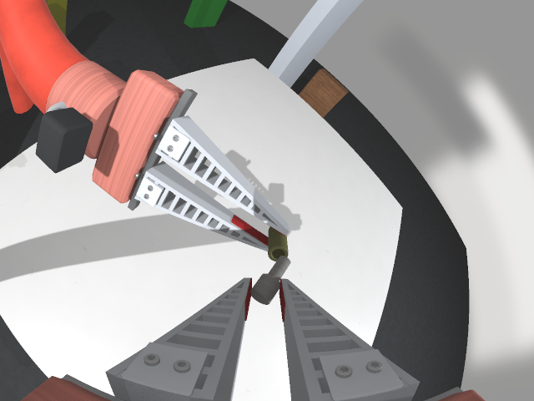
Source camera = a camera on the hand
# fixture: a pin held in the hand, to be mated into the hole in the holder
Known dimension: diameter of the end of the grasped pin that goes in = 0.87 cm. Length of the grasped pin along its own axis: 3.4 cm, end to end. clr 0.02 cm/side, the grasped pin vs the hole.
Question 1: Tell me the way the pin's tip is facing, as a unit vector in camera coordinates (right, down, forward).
[0.51, -0.57, 0.64]
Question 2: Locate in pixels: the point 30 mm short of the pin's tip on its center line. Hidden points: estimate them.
[262, 293]
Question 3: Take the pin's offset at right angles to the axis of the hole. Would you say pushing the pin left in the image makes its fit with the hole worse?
No
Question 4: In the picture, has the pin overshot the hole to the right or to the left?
It has overshot to the right.
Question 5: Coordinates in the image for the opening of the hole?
[278, 254]
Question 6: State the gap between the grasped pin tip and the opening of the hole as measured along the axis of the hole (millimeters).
5.2 mm
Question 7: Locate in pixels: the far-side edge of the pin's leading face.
[285, 264]
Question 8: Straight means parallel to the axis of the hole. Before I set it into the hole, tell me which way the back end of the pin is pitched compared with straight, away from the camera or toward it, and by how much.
Away from the camera by 11°
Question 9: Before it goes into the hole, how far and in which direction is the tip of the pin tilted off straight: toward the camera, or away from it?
11° toward the camera
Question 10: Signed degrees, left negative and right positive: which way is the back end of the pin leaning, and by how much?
-31°
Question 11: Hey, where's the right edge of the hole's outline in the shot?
[284, 254]
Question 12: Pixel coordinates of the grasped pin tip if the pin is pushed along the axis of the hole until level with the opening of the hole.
[284, 255]
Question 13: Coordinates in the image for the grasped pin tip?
[285, 260]
